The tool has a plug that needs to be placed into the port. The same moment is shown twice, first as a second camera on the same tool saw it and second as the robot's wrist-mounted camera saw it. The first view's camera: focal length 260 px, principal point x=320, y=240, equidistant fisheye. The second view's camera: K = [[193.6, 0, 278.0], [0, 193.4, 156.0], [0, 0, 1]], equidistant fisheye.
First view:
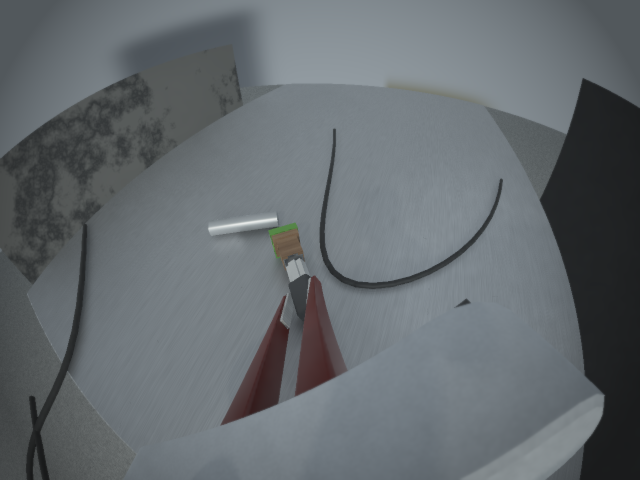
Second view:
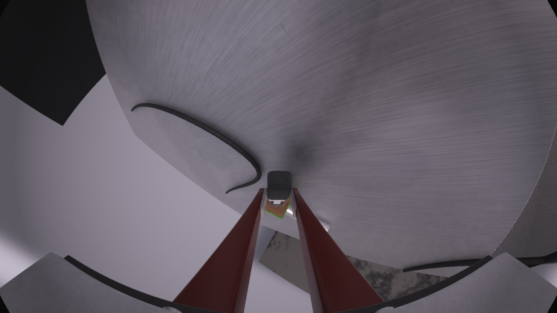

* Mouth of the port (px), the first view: x=293, y=260
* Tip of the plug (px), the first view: x=295, y=264
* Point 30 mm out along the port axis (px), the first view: x=308, y=295
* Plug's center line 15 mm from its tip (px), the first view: x=301, y=282
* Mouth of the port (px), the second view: x=276, y=198
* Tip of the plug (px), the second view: x=276, y=197
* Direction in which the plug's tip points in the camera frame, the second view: [-0.05, 0.45, 0.89]
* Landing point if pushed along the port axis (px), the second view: x=276, y=198
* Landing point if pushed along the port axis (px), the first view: x=293, y=260
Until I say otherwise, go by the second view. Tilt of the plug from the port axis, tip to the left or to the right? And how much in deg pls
Left, 3 deg
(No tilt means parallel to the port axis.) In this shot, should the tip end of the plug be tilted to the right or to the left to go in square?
It should be tilted to the right.
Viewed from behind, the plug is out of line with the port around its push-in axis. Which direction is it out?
Counterclockwise
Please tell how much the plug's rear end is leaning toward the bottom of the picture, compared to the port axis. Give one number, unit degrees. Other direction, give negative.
0
